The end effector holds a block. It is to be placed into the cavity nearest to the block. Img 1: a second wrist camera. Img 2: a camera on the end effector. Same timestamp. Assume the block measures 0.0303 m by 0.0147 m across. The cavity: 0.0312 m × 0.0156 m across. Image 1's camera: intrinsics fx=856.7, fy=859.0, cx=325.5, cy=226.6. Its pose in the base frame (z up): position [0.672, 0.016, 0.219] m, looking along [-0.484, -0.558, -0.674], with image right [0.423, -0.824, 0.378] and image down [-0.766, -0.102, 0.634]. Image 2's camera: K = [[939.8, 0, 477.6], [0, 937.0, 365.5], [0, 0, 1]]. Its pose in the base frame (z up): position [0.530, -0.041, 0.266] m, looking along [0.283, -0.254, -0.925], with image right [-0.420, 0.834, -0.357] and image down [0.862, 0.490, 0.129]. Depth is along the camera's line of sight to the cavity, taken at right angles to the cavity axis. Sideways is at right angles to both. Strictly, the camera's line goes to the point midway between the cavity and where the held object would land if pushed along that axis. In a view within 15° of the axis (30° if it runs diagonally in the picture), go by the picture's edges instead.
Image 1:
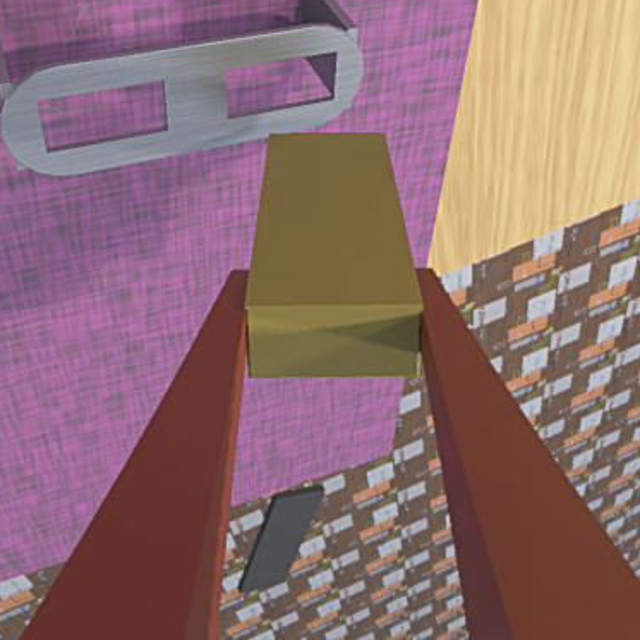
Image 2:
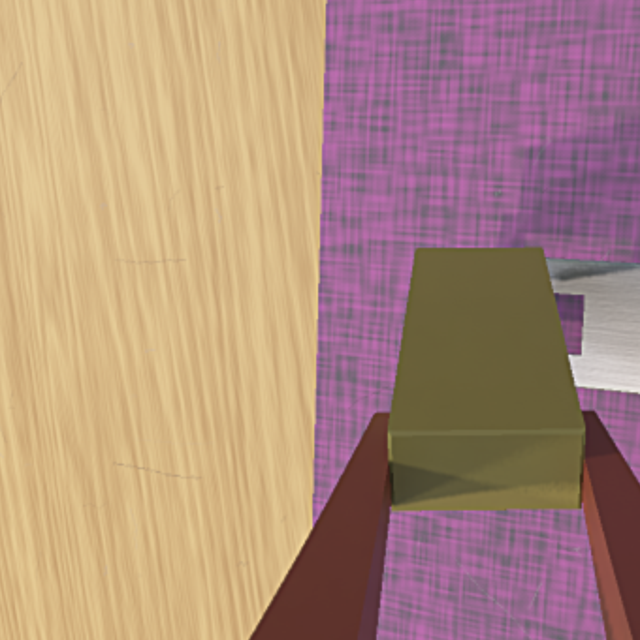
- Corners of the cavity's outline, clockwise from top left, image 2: (470, 286), (585, 295), (581, 356), (467, 345)
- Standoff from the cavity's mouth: 19.1 mm
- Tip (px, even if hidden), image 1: (327, 158)
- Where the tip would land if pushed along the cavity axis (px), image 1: (301, 118)
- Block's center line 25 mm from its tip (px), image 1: (328, 195)
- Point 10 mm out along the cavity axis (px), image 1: (295, 105)
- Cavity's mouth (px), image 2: (524, 320)
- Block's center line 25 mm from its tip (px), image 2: (480, 315)
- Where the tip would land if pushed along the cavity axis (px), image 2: (505, 273)
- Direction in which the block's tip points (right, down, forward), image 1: [-0.01, -0.43, 0.90]
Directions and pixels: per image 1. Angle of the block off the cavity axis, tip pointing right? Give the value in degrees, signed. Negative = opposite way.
+11
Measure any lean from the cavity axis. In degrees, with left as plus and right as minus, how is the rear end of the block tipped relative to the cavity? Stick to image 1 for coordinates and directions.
+11°
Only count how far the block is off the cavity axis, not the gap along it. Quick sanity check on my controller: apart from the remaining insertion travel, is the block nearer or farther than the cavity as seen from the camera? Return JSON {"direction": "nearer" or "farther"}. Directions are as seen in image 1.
{"direction": "farther"}
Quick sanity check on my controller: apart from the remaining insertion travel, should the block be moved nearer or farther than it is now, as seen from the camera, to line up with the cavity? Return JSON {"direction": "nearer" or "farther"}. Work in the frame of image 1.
{"direction": "nearer"}
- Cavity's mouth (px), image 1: (282, 85)
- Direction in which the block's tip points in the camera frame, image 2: [-0.01, -0.43, 0.90]
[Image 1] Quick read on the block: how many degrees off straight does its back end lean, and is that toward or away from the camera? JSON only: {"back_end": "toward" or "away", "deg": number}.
{"back_end": "toward", "deg": 26}
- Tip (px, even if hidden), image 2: (479, 276)
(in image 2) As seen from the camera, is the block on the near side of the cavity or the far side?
far
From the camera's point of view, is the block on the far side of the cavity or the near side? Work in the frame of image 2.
The far side
